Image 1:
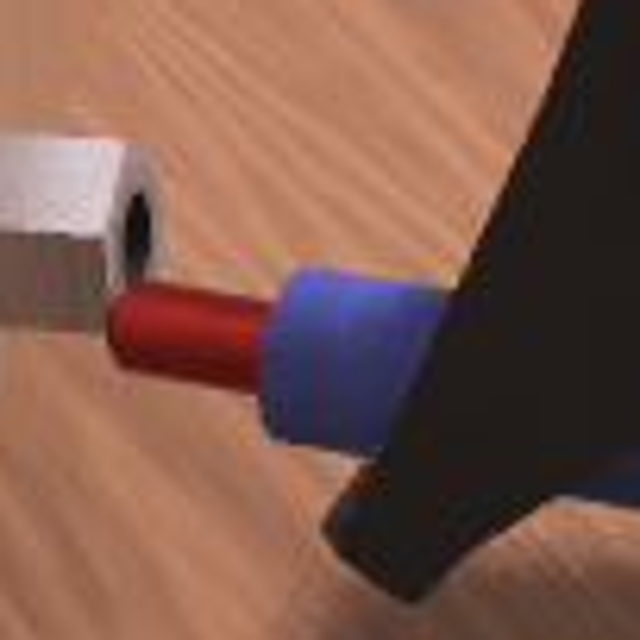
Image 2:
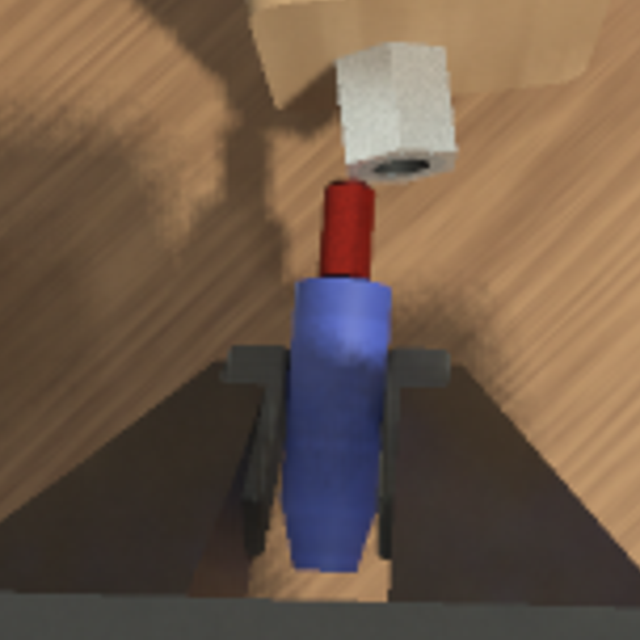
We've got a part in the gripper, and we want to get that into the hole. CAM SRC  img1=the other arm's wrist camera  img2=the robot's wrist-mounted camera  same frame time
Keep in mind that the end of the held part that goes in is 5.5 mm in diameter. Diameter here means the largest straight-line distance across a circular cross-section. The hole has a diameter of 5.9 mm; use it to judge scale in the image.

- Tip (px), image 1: (120, 322)
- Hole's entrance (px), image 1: (136, 240)
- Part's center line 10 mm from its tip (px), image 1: (278, 351)
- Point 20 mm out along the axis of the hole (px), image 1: (471, 263)
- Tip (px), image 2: (350, 183)
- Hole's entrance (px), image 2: (401, 167)
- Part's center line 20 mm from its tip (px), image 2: (337, 372)
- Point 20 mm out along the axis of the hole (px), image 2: (422, 358)
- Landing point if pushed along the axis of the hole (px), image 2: (350, 179)
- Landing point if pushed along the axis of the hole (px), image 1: (112, 321)

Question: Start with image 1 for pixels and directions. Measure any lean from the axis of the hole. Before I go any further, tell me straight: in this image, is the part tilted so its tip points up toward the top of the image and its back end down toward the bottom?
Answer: Yes

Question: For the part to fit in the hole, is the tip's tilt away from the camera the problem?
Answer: Yes

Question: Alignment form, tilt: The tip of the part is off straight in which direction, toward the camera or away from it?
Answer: The tip is off straight by 8° away from the camera.

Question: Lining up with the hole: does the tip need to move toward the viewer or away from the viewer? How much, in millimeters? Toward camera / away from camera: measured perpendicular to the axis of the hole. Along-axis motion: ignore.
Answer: 3.6 mm away

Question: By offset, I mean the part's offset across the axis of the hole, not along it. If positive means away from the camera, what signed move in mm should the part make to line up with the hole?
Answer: +3.6 mm

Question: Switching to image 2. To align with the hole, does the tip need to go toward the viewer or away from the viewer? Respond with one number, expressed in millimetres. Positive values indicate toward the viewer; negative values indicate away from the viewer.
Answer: 2.4

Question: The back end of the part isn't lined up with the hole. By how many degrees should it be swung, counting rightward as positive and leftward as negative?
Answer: +10°

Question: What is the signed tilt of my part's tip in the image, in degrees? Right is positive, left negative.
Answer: 10°
